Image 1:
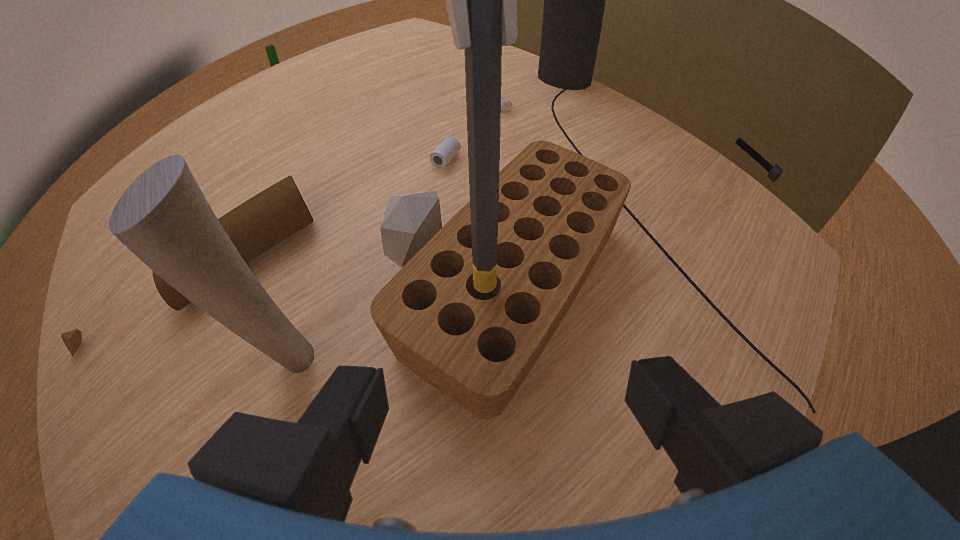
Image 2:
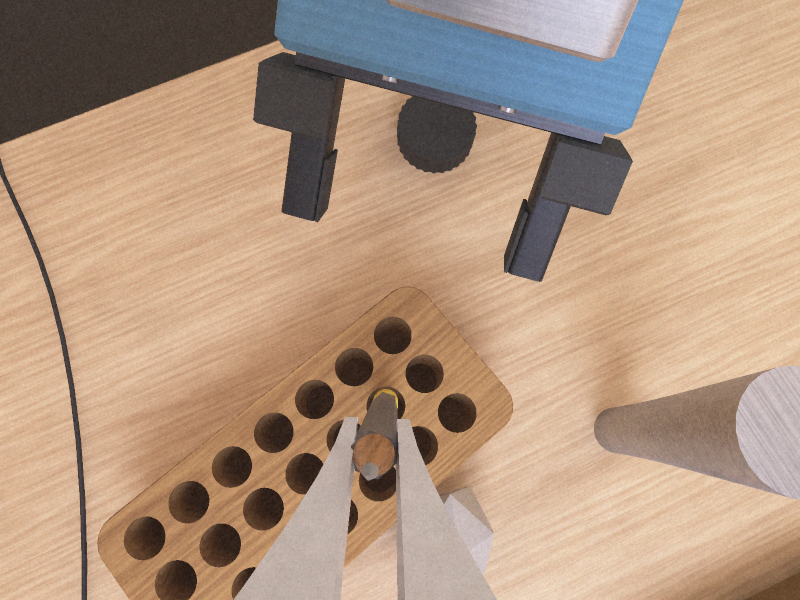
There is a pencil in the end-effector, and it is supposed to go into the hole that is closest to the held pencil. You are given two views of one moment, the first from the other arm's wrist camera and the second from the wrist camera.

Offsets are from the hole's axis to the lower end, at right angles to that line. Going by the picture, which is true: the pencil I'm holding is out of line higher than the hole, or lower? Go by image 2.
higher

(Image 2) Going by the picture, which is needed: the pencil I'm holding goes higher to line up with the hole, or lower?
lower

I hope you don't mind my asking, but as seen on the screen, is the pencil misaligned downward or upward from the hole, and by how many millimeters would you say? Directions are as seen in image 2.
Upward, 2 mm

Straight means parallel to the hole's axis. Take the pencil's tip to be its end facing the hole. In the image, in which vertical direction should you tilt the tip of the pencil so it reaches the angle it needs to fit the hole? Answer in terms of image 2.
Down
